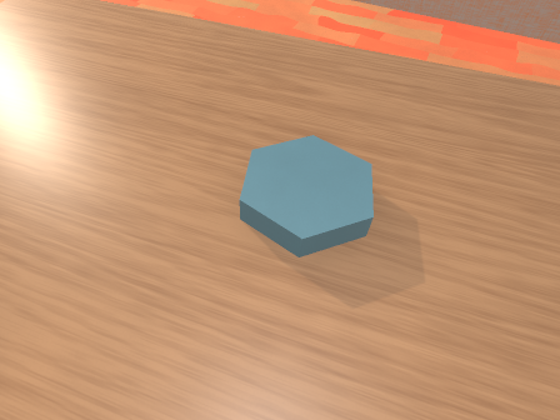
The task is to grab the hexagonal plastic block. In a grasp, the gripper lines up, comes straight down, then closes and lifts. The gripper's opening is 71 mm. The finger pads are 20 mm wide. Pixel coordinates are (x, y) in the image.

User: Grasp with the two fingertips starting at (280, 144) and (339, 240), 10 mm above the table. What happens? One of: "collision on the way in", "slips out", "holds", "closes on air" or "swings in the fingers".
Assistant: holds
